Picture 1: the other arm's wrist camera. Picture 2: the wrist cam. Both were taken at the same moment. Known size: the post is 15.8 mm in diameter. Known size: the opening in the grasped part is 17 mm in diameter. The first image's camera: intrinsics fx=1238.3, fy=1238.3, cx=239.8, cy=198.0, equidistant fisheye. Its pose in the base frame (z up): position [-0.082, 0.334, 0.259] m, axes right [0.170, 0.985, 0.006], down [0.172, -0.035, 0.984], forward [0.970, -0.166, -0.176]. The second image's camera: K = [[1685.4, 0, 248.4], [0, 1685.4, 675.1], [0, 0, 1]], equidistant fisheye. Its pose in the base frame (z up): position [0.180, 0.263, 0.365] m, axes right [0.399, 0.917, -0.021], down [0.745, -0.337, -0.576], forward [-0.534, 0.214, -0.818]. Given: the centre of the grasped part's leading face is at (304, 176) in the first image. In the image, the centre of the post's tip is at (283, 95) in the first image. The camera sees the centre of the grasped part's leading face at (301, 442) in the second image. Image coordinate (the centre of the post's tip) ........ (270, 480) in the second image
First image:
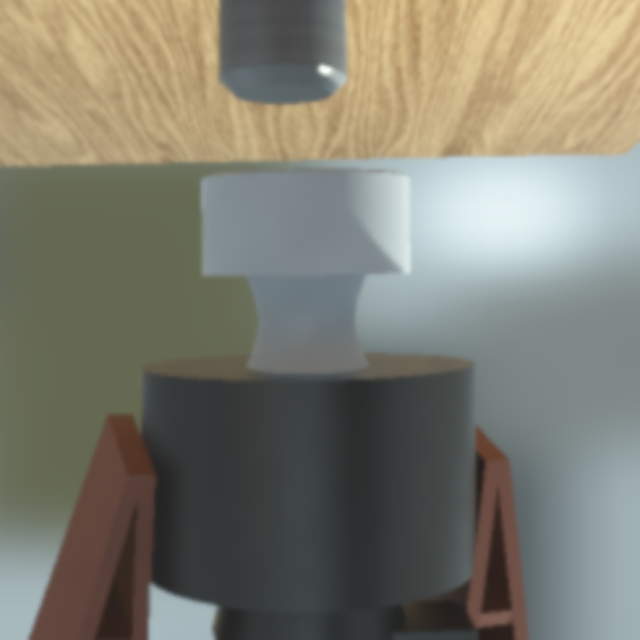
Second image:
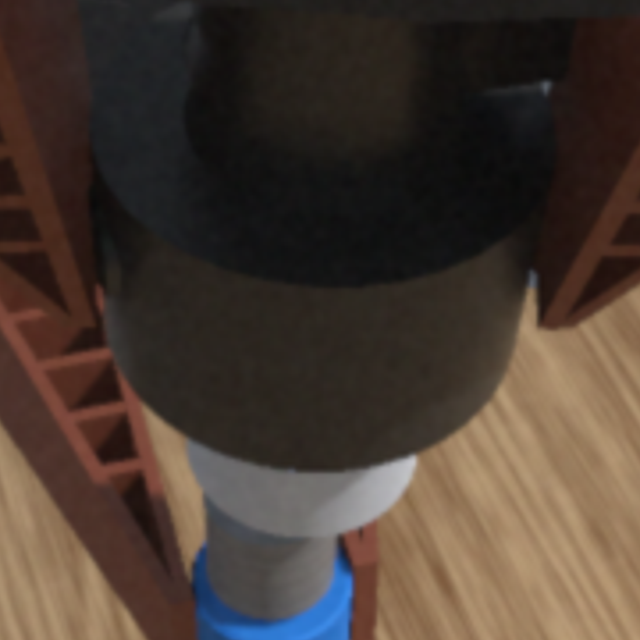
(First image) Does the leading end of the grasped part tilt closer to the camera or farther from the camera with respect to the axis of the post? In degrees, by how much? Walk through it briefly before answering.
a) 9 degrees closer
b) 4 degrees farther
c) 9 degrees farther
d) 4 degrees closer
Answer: If it were straight, the grasped part would be seen about 82° from end-on
It's seen about 86° from end-on
Its tail end leans 86 - 82 = 4° farther from the camera, so its leading end points closer to the camera
Final answer: d
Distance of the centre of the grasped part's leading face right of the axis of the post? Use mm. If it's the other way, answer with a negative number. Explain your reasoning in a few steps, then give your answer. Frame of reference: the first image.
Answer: Leading end at (304, 176), post at (283, 95)
Gap along the axis ≈ 9.5 mm
Pushed straight on, it lands at (303, 100)
Its miss has a component of 20.8 px right
Scale that way ≈ 8.18 px/mm
Offset = 20.8 / 8.18 = 2.5 mm
Final answer: 2.5
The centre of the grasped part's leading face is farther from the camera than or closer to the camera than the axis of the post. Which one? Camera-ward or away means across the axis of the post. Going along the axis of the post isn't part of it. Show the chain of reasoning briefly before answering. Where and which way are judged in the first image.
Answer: The first image: leading end at (304, 176), post at (283, 95)
The second image: leading end at (301, 442), post at (270, 480)
Let g be the gap along the axis, d the offset away from the first image's camera, and s the offset to the right in the first image
s ≈ 2.5 mm
In the first image it looks 10.0 mm out along the axis: 0.98 g + 0.2 d = 10.0
In the second image it looks 4.1 mm out along the axis: 0.62 g - 0.75 d + 0.23 s = 4.1
Solving: g = 9.6 mm, d = 3.2 mm
Final answer: farther
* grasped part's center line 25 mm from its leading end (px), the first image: (307, 381)
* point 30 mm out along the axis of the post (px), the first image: (284, 344)
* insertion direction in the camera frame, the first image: [0.00, -0.99, 0.12]
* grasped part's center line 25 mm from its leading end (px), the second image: (312, 291)
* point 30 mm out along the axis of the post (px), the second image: (271, 296)
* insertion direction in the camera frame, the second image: [0.01, 0.53, 0.85]
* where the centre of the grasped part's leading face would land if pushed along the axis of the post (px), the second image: (300, 496)
